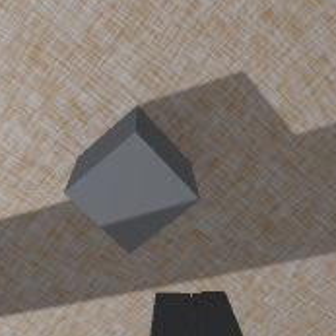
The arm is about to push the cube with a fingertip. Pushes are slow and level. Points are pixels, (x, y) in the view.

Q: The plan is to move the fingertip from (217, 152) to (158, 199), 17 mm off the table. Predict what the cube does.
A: It slides, and turns clockwise by about 50° (seen from above).
